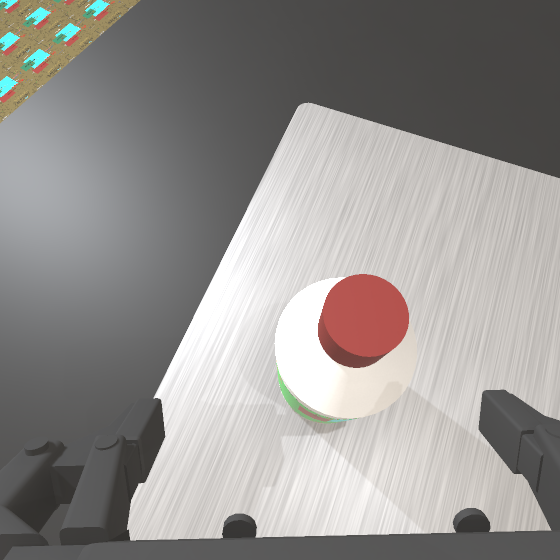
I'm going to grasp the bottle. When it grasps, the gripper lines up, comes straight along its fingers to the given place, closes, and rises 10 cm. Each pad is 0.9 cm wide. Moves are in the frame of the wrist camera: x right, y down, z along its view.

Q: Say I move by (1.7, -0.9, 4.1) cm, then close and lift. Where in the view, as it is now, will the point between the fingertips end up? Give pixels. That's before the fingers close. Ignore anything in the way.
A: (355, 353)

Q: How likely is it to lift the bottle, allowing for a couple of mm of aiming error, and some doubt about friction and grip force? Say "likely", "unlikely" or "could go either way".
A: likely

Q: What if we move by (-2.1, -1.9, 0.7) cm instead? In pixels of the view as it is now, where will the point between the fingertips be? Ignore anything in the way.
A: (246, 339)

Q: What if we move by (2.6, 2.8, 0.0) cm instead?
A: (417, 516)
